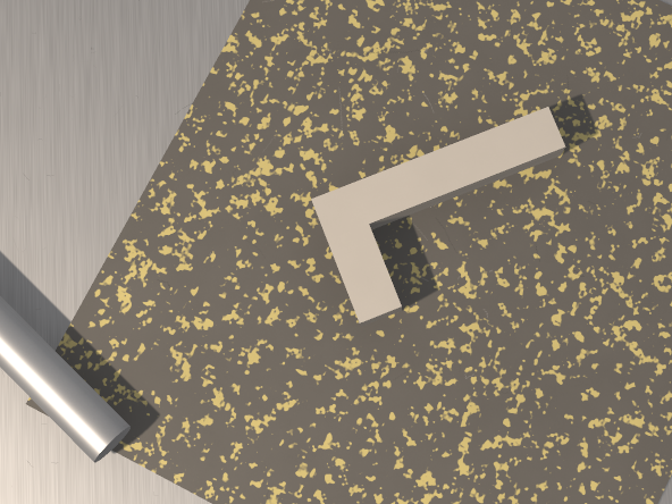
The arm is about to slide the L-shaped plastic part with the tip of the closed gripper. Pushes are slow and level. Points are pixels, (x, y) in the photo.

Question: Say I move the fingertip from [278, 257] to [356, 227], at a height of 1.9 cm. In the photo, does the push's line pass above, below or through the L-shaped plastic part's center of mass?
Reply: Through it

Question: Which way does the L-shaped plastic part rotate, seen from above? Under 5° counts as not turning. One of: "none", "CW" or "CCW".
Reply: none
